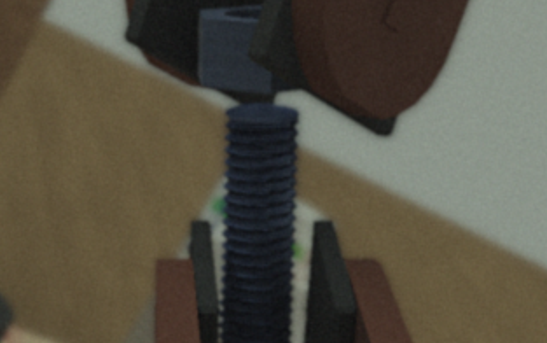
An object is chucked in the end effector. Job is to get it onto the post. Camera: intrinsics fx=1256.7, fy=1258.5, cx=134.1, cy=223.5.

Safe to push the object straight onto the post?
Yes. It's lined up and straight, so slide it straight on.
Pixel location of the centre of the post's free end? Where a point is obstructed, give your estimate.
(262, 110)
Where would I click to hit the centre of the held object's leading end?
(263, 81)
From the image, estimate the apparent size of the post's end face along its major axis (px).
76 px
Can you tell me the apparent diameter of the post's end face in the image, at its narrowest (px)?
15 px
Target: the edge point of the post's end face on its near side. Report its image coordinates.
(262, 117)
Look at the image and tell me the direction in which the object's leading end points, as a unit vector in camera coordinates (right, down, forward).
[0.00, 0.96, 0.28]
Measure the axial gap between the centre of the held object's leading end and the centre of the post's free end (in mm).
2.9 mm
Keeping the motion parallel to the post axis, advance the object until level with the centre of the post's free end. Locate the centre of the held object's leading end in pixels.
(262, 110)
